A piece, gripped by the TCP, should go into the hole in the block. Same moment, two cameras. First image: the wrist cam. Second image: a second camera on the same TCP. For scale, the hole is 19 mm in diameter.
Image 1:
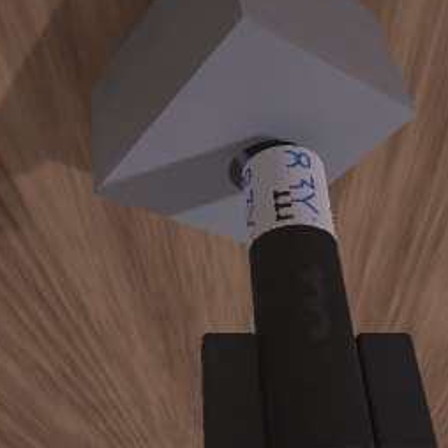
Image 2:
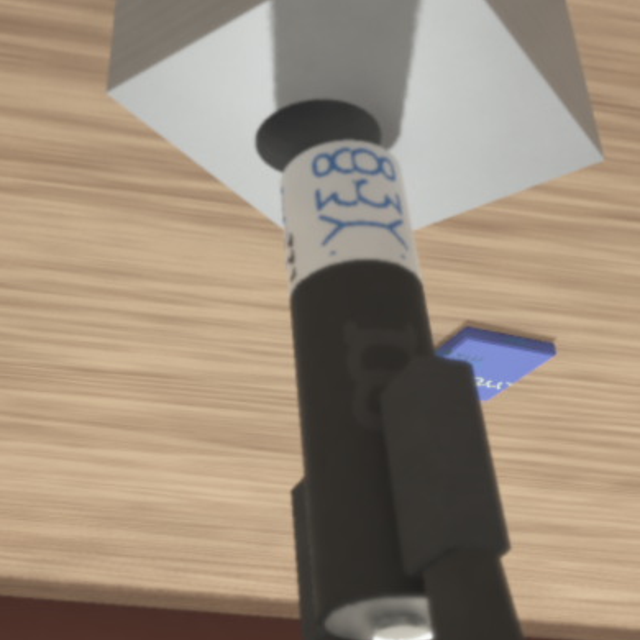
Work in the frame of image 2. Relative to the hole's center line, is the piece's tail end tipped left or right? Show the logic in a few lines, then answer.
Tip at (340, 180)
50 mm back along its center line: (382, 493)
If it were straight, that would be at (360, 505)
The difference has a component of 22.0 px right
At about 8.33 px/mm, that's 22.0 / 8.33 = 2.6 mm
Its tail end leans asin(2.6 / 50) = 3° that way, so its tip points left
Answer: Right
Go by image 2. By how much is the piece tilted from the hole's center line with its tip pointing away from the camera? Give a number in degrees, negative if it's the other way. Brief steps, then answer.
Tip at (340, 180)
50 mm back along its center line: (382, 493)
If it were straight, that would be at (360, 505)
The difference has a component of 10.0 px closer to the camera
At about 2.62 px/mm, that's 10.0 / 2.62 = 3.8 mm
Its tail end leans asin(3.8 / 50) = 4° that way, so its tip points farther from the camera
Answer: +4
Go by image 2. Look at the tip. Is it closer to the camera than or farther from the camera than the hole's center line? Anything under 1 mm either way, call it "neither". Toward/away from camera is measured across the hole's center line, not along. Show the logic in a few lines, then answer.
Image 2: tip at (340, 180), hole at (317, 140)
Image 1: tip at (282, 172), hole at (268, 168)
Let g be the gap along the axis, d the offset away from image 2's camera, and s the offset to the right in image 2
s ≈ 3.1 mm
In image 2 it looks 6.1 mm out along the axis: 0.78 g + 0.62 d - 0.01 s = 6.1
In image 1 it looks 2.9 mm across the axis (right is positive): 0.98 d - 0.18 s = 2.9
Solving: g = 5.1 mm, d = 3.5 mm
Answer: Farther
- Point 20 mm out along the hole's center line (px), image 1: (284, 237)
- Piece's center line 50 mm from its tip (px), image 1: (309, 380)
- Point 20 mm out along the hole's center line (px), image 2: (322, 252)
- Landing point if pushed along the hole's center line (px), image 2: (338, 153)
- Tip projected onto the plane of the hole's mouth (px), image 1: (278, 155)
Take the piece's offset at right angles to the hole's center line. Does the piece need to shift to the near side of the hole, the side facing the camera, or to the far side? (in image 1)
far
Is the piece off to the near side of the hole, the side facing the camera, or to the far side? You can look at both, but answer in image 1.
near
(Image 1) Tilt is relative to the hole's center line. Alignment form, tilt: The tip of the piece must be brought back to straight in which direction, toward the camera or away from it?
The tip must be brought back 2° toward the camera.
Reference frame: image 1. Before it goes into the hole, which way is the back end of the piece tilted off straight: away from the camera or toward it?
The back end is tilted 2° toward the camera.
